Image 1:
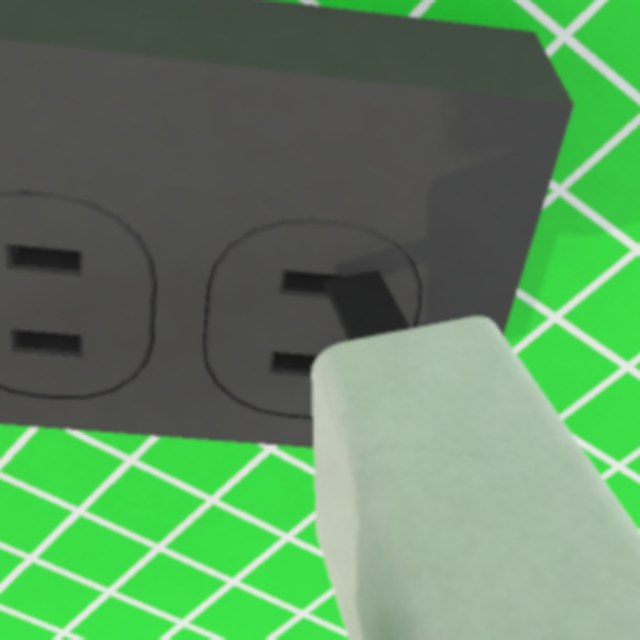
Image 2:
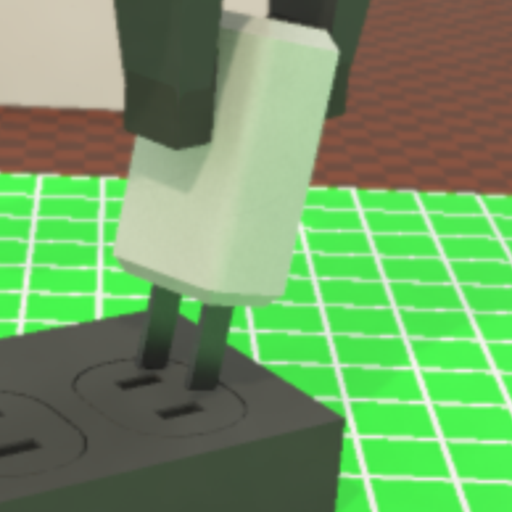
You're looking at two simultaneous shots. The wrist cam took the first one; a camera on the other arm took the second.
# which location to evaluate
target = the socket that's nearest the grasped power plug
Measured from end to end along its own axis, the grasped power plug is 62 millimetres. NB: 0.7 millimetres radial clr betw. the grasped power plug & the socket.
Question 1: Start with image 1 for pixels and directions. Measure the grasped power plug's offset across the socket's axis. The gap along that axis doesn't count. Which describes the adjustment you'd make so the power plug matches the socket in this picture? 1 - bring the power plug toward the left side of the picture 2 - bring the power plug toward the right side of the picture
1
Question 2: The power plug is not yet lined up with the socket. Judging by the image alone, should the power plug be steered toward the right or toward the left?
Toward the left
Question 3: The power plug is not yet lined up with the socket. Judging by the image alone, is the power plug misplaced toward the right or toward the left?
Toward the right
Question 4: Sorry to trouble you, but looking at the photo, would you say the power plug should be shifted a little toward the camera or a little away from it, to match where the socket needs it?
away
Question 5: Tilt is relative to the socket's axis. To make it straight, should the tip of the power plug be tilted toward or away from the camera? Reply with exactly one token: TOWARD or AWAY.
TOWARD
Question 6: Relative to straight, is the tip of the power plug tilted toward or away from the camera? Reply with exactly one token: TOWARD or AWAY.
AWAY
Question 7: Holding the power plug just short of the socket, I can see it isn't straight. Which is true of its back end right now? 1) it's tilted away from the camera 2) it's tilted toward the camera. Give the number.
2
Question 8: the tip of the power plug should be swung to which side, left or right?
right
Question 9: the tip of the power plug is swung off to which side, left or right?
left
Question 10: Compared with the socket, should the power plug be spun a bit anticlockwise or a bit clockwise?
clockwise
